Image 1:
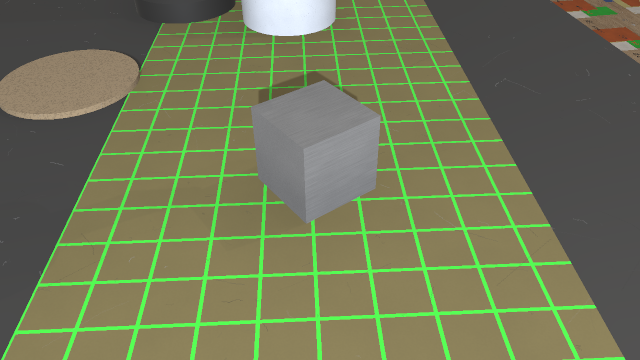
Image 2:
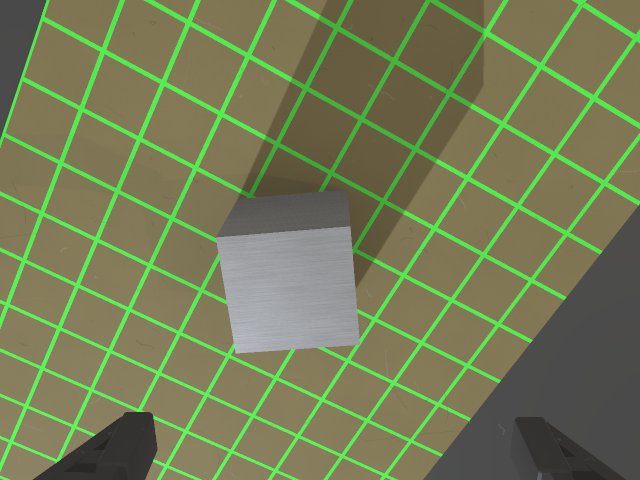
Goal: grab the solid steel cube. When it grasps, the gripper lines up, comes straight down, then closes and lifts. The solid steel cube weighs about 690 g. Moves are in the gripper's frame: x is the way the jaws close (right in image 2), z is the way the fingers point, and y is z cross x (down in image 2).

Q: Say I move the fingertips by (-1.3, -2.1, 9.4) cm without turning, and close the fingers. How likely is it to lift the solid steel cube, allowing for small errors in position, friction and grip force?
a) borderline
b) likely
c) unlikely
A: c

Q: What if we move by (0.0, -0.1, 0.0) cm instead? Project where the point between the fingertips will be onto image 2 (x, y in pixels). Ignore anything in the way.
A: (332, 431)

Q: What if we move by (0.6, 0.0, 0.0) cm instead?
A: (362, 434)

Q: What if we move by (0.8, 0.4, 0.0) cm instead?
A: (369, 451)

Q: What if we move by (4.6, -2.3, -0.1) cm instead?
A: (584, 339)
